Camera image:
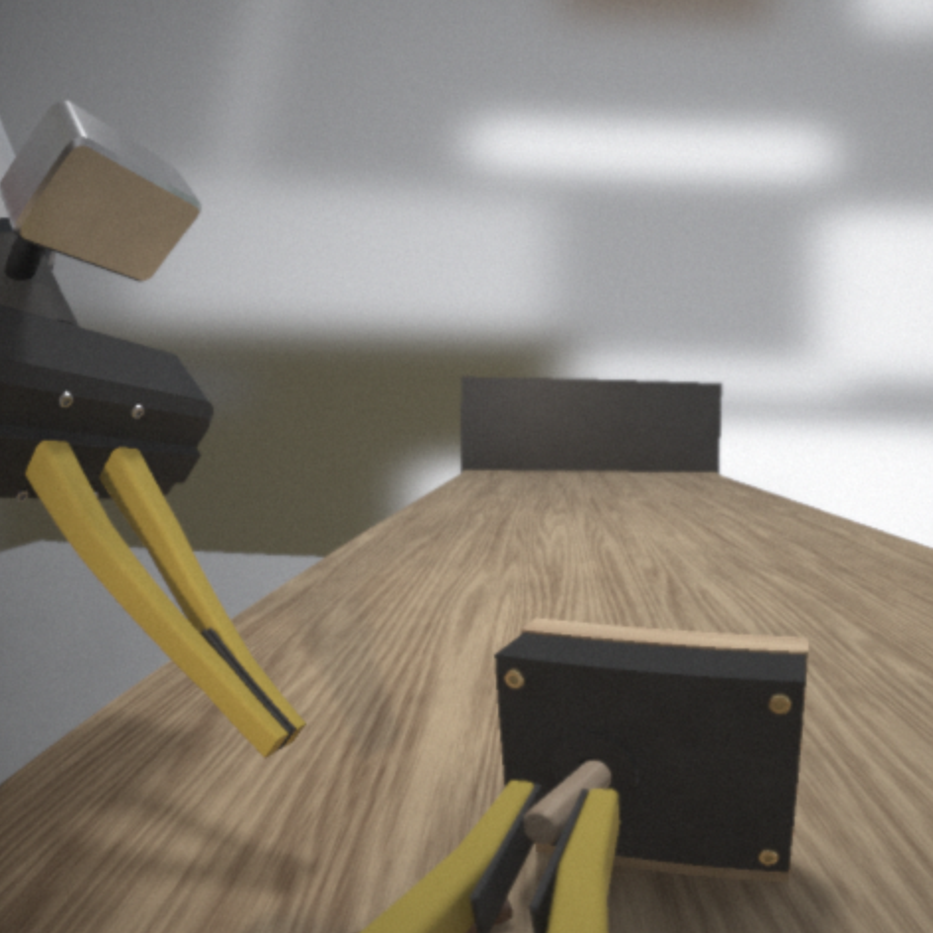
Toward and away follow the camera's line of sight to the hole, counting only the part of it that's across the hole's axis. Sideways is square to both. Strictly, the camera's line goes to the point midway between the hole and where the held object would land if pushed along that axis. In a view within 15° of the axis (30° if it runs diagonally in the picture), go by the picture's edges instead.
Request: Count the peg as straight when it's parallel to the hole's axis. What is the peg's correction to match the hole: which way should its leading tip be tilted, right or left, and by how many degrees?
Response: Left, 7.3 degrees

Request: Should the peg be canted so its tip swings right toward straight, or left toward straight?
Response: Left

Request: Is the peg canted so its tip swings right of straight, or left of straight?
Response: Right

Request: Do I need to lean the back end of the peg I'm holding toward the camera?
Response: No.

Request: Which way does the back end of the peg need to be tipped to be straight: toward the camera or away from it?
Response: The back end needs to be tipped away from the camera.

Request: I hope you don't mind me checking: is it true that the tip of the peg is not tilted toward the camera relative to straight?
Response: Yes

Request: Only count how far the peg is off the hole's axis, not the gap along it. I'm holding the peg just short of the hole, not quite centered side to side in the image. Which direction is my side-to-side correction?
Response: Leftward.

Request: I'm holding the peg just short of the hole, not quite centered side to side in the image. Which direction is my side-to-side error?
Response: Rightward.

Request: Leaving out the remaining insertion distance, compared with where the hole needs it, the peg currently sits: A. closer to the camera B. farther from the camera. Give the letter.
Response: A

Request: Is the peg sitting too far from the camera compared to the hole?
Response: No
